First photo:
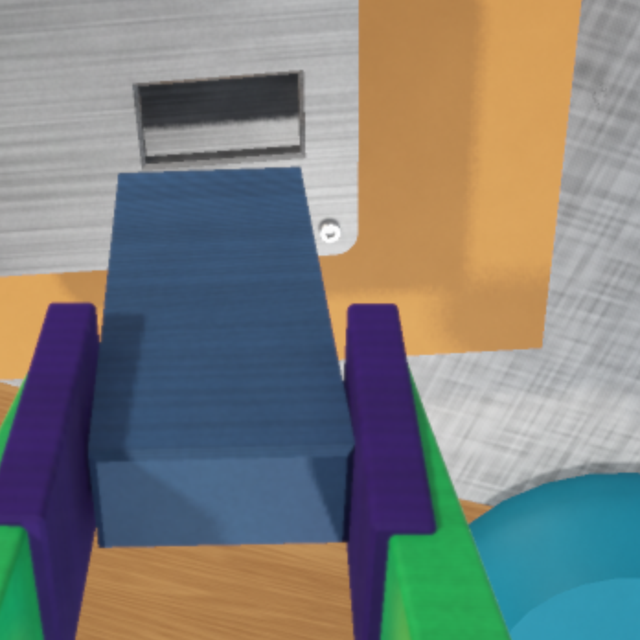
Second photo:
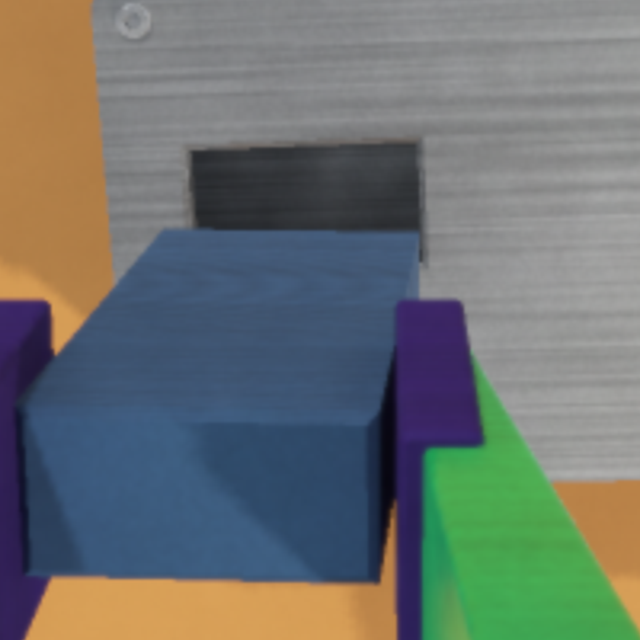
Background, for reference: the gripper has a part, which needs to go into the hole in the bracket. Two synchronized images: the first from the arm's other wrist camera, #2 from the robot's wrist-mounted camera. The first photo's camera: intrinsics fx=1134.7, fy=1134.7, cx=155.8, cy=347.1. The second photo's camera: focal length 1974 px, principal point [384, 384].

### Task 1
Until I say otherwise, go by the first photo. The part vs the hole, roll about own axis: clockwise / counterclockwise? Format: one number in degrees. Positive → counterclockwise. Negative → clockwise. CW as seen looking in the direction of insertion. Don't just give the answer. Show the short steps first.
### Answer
Across its tip, its midline runs from [127, 211] to [293, 205]
Matched to the hole, that would run from [127, 214] to [293, 201]
So it's rolled about 3° clockwise
Final answer: -3
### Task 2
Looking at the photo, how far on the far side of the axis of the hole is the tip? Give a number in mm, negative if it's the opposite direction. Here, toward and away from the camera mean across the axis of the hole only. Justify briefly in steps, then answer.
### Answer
The first photo: tip at [210, 208], hole at [220, 121]
The second photo: tip at [292, 291], hole at [304, 208]
Let g be the gap along the axis, d the offset away from the first photo's camera, and s the offset to the right in the first photo
s ≈ -2.2 mm
In the first photo it looks 13.4 mm out along the axis: 0.39 g + 0.92 d + 0.01 s = 13.4
In the second photo it looks 9.0 mm out along the axis: 0.22 g - 0.88 d + 0.42 s = 9.0
Solving: g = 38.4 mm, d = -1.7 mm
Final answer: -1.7
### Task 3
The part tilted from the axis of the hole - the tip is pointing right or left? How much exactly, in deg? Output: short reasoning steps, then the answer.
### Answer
Tip at [210, 208]
50 mm back along its center line: [217, 396]
If it were straight, that would be at [213, 394]
The difference has a component of 4.4 px right
At about 8.18 px/mm, that's 4.4 / 8.18 = 0.5 mm
Its rear end leans asin(0.5 / 50) = 1° that way, so its tip points left
Final answer: left, 1°
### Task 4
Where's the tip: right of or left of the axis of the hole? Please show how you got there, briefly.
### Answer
Tip at [210, 208], hole at [220, 121]
Gap along the axis ≈ 38.8 mm
Pushed straight in, it lands at [208, 113]
Its miss has a component of 11.7 px left
Scale that way ≈ 5.34 px/mm
Offset = 11.7 / 5.34 = 2.2 mm
Final answer: left
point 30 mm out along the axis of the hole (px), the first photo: [223, 192]
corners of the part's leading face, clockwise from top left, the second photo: [172, 235], [411, 238], [411, 348], [176, 344]
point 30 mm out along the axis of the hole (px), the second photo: [280, 259]
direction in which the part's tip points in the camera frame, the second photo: [0.06, -0.27, 0.96]
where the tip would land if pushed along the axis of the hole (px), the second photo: [321, 221]
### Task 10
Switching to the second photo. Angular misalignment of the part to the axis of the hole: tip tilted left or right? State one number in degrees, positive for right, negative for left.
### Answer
1
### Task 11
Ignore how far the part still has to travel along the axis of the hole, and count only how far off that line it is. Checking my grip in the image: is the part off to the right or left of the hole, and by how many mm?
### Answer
Right, 2.2 mm
